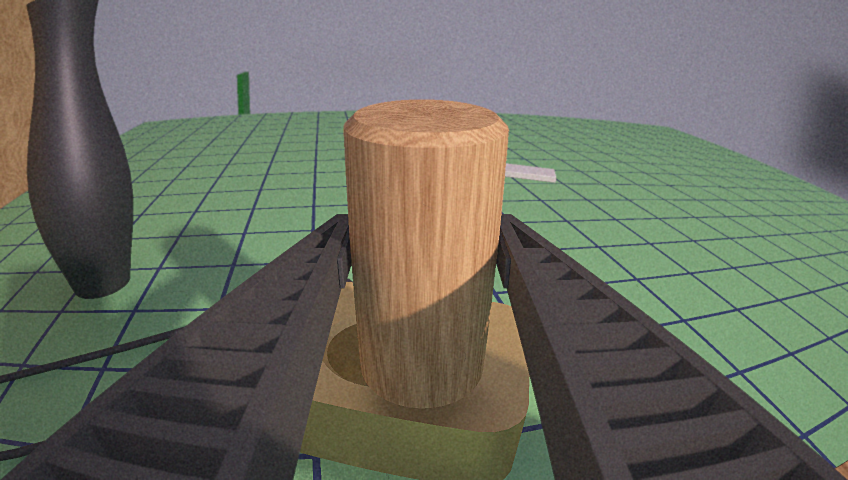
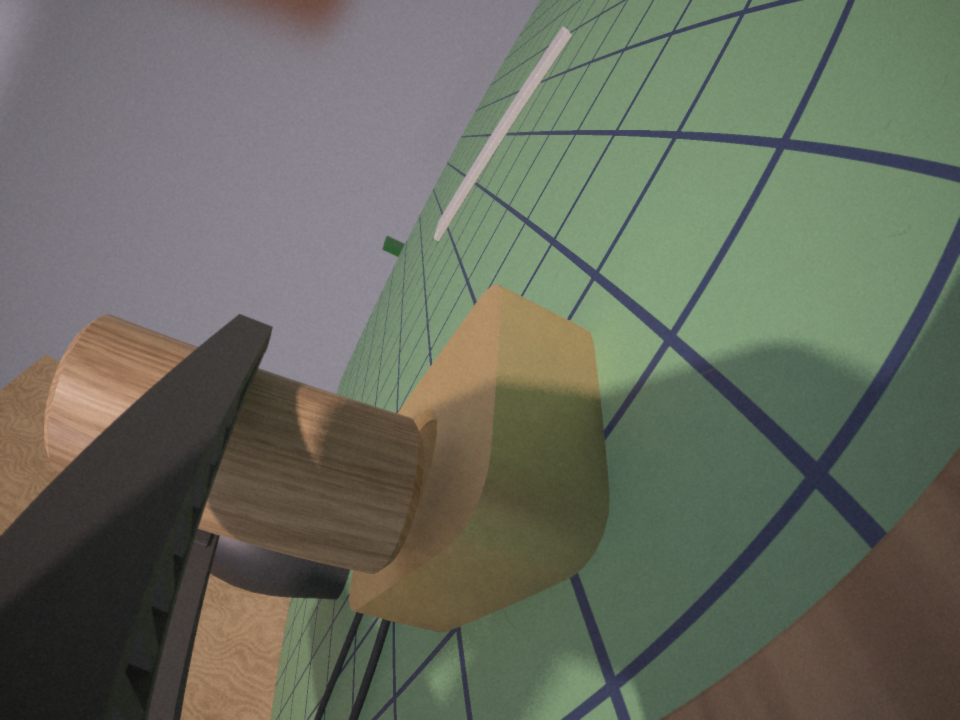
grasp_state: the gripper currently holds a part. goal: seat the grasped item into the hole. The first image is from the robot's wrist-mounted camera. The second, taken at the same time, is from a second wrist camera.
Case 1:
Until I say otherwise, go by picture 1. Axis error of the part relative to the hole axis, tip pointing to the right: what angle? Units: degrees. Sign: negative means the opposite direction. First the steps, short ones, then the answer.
Tip at [421, 367]
50 mm back along its center line: [425, 186]
If it were straight, that would be at [432, 180]
The difference has a component of 8.3 px to the left
At about 4.86 px/mm, that's 8.3 / 4.86 = 1.7 mm
Its back end leans asin(1.7 / 50) = 2° that way, so its tip points to the right
=> 2
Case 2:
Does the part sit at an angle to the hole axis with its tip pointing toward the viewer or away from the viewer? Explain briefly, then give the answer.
Tip at [421, 367]
50 mm back along its center line: [425, 186]
If it were straight, that would be at [432, 180]
The difference has a component of 5.7 px toward the viewer
At about 1.44 px/mm, that's 5.7 / 1.44 = 4.0 mm
Its back end leans asin(4.0 / 50) = 5° that way, so its tip points away from the viewer
=> away
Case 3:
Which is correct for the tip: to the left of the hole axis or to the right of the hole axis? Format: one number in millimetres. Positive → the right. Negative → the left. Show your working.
Tip at [421, 367], hole at [382, 345]
Gap along the axis ≈ 4.8 mm
Pushed straight in, it lands at [421, 381]
Its miss has a component of 39.8 px to the right
Scale that way ≈ 3.6 px/mm
Offset = 39.8 / 3.6 = 11.1 mm
=> 11.1
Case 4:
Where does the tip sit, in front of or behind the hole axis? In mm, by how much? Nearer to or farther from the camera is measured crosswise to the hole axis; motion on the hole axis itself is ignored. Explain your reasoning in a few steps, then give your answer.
Picture 1: tip at [421, 367], hole at [382, 345]
Picture 2: tip at [396, 497], hole at [402, 481]
Let g be the gap along the axis, d the offset away from picture 1's camera, and s the offset to the right in picture 1
s ≈ 11.1 mm
In picture 1 it looks -5.8 mm out along the axis: 0.8 g + 0.6 d - 0.03 s = -5.8
In picture 2 it looks 3.4 mm across the axis (down is positive): -0.72 d - 0.69 s = 3.4
Solving: g = 4.7 mm, d = -15.4 mm
=> in front, 15.4 mm
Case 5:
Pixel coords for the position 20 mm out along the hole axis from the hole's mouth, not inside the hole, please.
[382, 286]
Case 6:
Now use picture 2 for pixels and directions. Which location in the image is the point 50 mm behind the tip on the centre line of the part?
[146, 419]
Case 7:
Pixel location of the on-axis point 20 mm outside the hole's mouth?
[321, 451]
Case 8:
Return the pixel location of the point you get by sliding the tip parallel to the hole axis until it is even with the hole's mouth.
[419, 504]
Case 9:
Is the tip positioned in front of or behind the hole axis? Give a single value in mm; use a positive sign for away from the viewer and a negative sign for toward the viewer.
-18.5
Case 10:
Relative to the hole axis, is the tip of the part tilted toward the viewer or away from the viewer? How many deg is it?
away, 2°
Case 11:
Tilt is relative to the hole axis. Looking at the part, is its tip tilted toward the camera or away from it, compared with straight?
away
